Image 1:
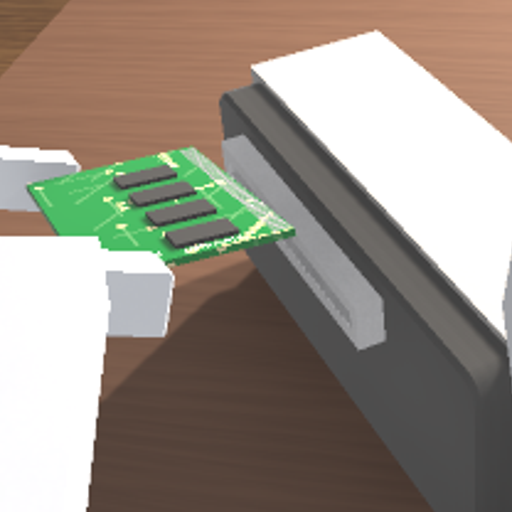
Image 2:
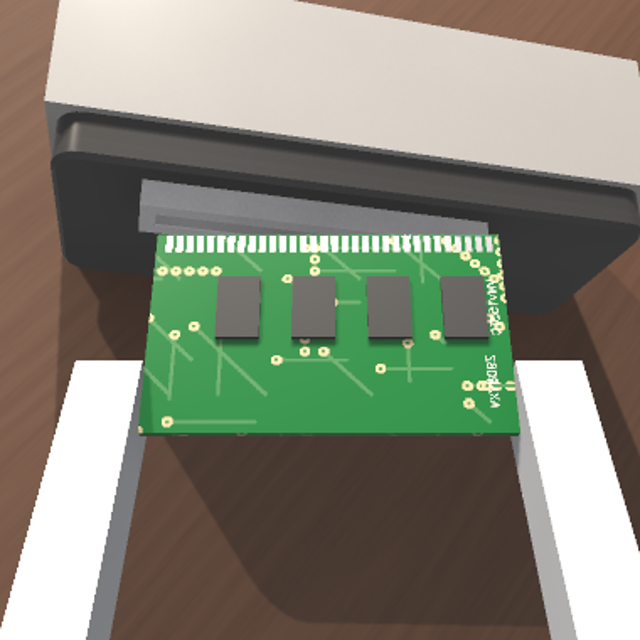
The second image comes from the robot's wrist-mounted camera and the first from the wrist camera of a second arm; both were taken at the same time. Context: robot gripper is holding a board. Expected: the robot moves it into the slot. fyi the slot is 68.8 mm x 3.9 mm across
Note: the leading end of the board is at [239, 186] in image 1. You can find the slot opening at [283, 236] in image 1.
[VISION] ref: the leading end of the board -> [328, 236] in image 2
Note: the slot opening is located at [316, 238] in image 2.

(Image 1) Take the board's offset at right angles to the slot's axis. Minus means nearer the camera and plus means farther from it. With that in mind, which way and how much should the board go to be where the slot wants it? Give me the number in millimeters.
+7.9 mm
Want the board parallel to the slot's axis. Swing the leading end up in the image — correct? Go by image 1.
yes
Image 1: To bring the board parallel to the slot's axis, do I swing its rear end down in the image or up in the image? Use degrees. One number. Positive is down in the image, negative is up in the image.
+4
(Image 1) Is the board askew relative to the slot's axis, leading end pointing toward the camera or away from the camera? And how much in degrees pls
away, 2°
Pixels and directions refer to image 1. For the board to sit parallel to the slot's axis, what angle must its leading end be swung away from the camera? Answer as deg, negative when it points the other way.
-2
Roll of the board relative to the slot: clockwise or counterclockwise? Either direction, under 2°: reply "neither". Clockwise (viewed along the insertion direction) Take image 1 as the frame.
counterclockwise
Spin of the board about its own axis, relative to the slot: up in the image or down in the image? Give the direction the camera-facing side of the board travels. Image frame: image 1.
up
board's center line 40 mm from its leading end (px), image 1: [59, 228]
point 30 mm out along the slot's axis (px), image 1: [157, 277]
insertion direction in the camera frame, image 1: [0.91, -0.30, 0.28]
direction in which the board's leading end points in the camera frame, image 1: [0.92, -0.23, 0.31]
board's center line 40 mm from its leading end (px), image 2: [329, 428]
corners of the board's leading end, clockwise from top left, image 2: [164, 234], [491, 234], [490, 239], [165, 239]
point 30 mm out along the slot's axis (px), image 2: [316, 368]
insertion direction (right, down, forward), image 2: [0.00, -0.93, 0.37]
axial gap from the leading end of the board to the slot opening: 8.2 mm
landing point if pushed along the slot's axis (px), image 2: [328, 200]
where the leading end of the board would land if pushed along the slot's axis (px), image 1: [274, 175]
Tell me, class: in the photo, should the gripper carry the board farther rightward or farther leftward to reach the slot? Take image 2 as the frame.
It should carry it farther leftward.
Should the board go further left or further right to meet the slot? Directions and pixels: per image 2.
left
